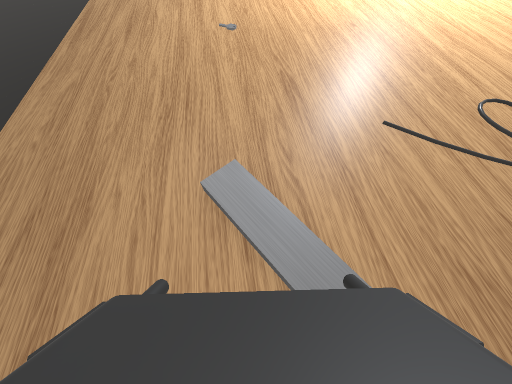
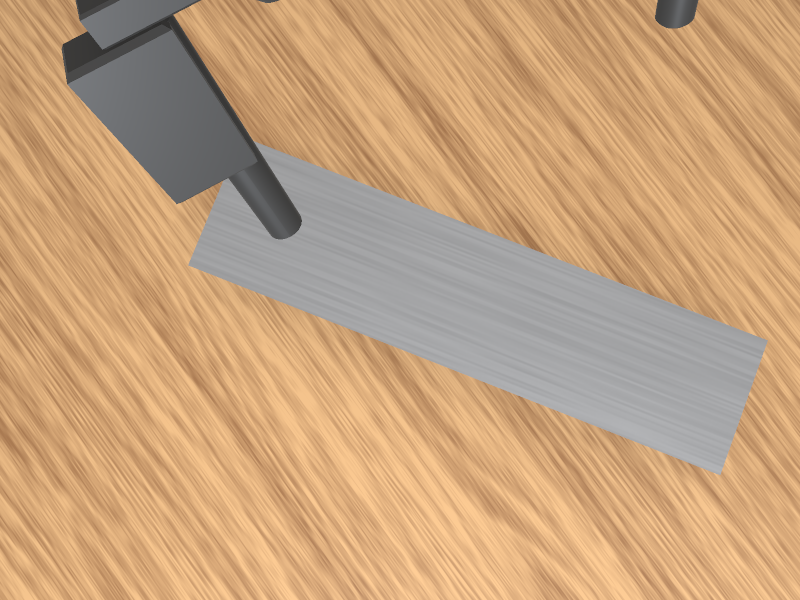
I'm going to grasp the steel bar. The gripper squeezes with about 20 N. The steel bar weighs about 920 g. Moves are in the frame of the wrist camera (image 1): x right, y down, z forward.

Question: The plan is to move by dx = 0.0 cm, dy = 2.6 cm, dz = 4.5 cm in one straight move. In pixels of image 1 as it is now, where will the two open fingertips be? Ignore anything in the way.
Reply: (193, 290) and (319, 287)

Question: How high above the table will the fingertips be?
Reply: -0.7 cm

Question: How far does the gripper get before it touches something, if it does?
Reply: About 2.7 cm

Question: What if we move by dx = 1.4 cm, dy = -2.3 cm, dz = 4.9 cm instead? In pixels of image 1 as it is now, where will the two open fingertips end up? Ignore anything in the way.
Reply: (210, 231) and (333, 228)

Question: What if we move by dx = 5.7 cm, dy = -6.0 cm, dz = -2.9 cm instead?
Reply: (266, 185) and (493, 179)

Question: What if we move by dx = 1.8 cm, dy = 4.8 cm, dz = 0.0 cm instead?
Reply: (200, 365) and (372, 360)

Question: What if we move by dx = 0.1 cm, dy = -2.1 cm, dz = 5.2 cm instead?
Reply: (197, 233) and (317, 230)
